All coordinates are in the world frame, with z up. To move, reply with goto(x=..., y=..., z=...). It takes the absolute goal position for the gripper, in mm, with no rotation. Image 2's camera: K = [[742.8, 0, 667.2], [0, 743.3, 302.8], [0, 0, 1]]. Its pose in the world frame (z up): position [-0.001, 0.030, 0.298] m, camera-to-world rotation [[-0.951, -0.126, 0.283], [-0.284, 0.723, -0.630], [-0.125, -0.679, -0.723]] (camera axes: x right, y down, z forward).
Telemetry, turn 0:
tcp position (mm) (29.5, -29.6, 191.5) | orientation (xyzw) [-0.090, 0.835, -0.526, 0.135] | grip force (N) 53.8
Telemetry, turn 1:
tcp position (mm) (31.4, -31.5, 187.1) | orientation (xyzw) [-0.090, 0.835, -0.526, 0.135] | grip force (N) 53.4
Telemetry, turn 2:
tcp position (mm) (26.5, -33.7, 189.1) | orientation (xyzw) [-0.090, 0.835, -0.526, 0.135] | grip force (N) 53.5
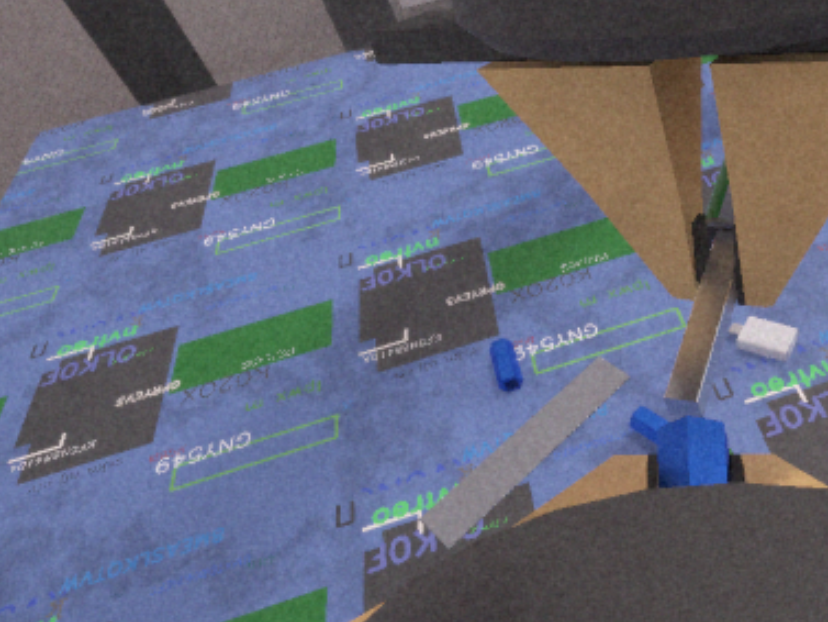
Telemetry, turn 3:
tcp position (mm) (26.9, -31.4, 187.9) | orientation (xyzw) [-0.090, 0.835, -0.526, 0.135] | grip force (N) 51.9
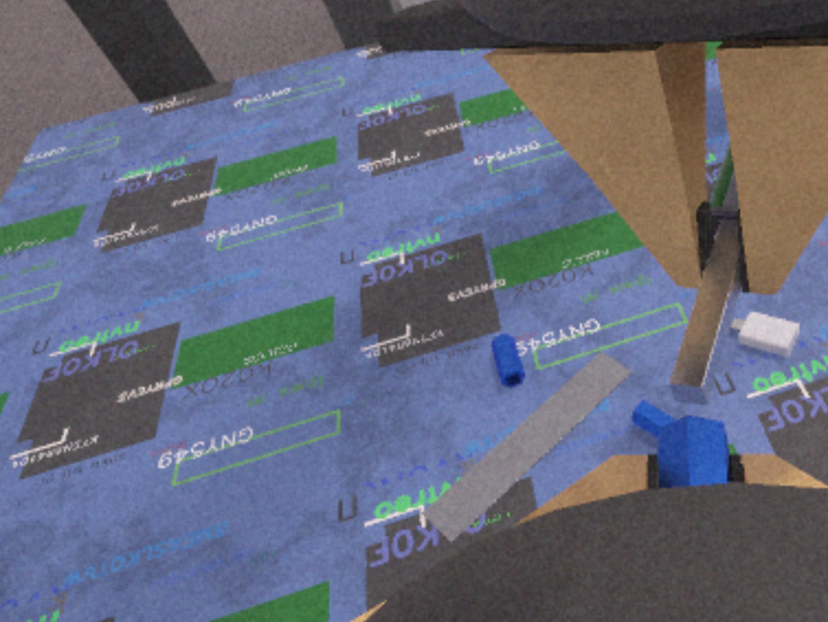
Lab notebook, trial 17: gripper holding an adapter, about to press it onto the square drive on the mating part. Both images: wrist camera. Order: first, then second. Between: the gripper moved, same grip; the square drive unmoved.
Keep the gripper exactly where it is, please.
goto(x=26.9, y=-31.4, z=187.9)

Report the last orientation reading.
[-0.090, 0.835, -0.526, 0.135]

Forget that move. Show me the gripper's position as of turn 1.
(31.4, -31.5, 187.1)
